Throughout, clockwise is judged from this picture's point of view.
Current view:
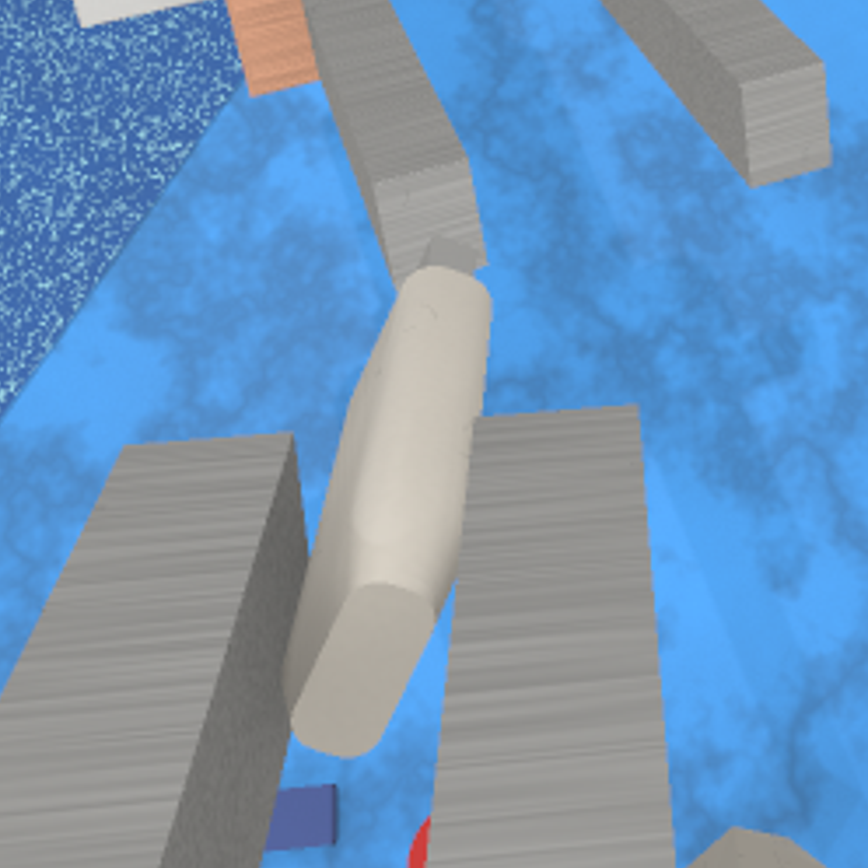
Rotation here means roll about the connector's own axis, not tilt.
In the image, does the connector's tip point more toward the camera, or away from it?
Away
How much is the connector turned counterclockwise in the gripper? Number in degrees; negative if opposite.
-27
